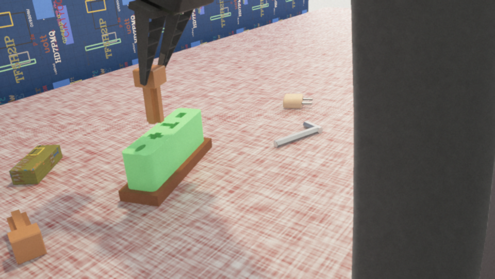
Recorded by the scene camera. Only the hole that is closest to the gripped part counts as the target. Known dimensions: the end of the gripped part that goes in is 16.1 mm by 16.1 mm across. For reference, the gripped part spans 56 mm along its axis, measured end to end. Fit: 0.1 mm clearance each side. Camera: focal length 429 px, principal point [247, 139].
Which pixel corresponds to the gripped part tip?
[155, 121]

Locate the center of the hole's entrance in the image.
[155, 135]

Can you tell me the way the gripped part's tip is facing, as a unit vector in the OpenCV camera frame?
[0.03, 0.91, 0.42]

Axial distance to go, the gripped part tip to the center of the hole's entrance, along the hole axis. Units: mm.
16.1 mm

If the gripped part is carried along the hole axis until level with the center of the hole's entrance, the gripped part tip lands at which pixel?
[157, 135]

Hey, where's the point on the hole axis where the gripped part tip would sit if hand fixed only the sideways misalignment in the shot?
[153, 121]

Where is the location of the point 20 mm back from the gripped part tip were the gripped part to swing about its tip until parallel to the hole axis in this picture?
[152, 102]

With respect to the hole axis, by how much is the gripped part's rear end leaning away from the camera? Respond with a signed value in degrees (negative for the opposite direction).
-0.9

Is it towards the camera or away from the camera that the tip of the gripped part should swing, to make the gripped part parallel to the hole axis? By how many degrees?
0.9 degrees towards

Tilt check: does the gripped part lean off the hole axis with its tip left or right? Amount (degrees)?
1.1 degrees left

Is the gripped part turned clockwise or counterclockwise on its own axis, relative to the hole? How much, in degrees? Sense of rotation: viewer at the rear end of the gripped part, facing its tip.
Hard to tell from this view: probably between 25.0 degrees clockwise and 4.0 degrees counterclockwise. A closer look or another angle would help.

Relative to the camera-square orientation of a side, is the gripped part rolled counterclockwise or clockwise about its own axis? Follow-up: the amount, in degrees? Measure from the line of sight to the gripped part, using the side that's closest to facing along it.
Can't tell exactly from this view: somewhere between 40.0 degrees clockwise and 11.0 degrees clockwise. I'd look again from closer, or from another side.
